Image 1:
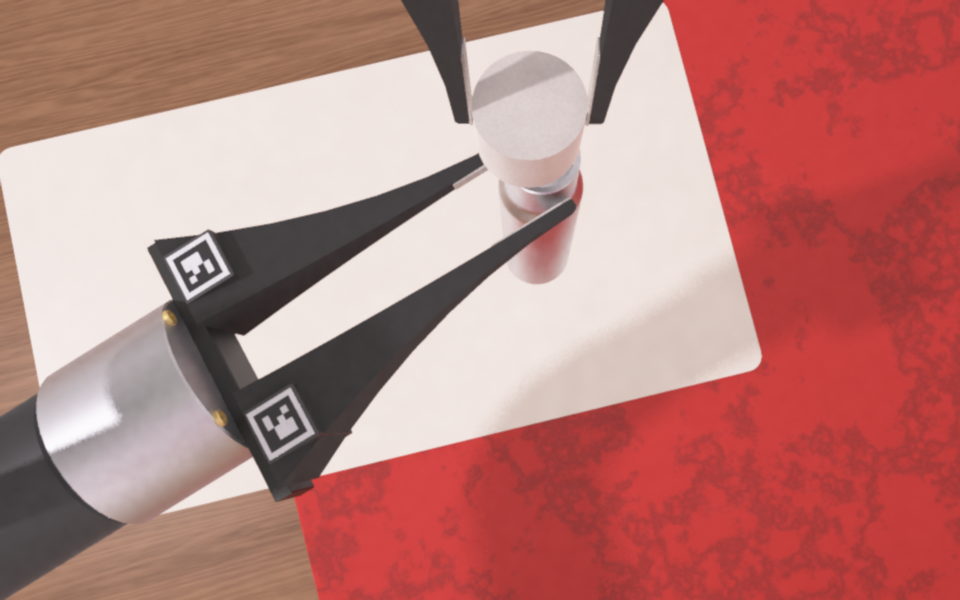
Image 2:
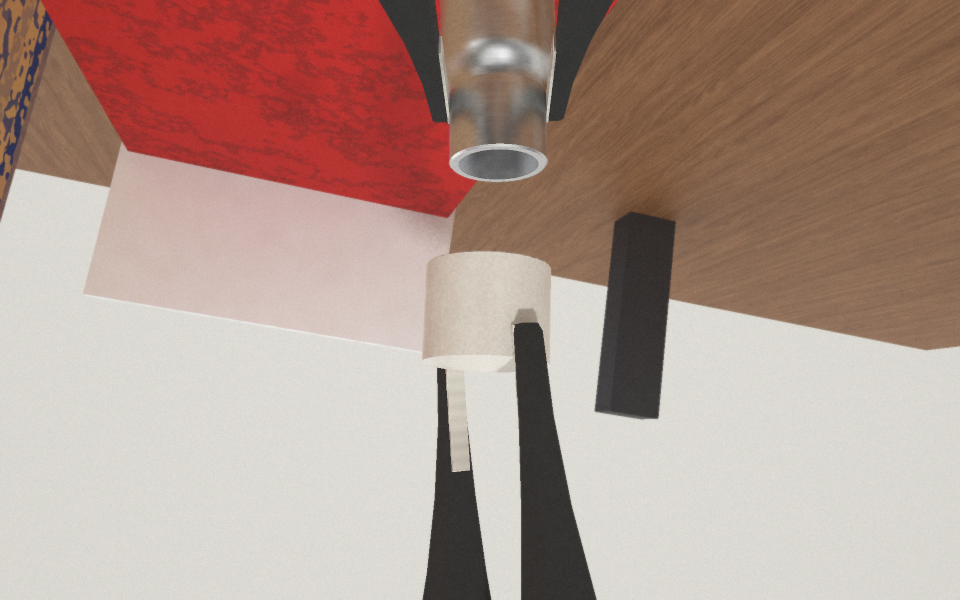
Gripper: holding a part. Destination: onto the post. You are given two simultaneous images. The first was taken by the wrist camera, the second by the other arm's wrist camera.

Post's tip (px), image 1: (542, 157)
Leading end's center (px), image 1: (528, 138)
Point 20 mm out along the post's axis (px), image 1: (543, 128)
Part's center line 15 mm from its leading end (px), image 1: (529, 115)
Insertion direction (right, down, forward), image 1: [0.07, 0.21, 0.98]
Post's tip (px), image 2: (498, 165)
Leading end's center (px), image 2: (488, 267)
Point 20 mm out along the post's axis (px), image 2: (499, 248)
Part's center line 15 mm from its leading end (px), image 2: (486, 336)
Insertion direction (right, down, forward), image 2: [0.00, -0.98, 0.21]
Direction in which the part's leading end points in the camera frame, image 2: [0.03, -0.97, 0.23]
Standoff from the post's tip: 25.9 mm
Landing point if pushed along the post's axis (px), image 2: (488, 154)
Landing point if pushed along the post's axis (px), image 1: (528, 174)

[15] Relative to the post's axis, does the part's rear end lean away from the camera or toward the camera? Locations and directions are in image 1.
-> Toward

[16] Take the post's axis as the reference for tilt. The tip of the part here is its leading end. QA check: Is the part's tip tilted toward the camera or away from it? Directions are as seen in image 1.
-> The tip is tilted 2° away from the camera.

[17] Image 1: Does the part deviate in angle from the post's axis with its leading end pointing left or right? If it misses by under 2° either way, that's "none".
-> none

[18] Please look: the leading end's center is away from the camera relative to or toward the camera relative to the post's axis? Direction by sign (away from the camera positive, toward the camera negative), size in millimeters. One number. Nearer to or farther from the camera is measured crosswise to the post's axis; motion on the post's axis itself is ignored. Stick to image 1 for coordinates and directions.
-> -5.3

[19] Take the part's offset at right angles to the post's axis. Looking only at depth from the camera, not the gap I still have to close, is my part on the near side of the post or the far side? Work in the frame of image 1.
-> It's on the near side.
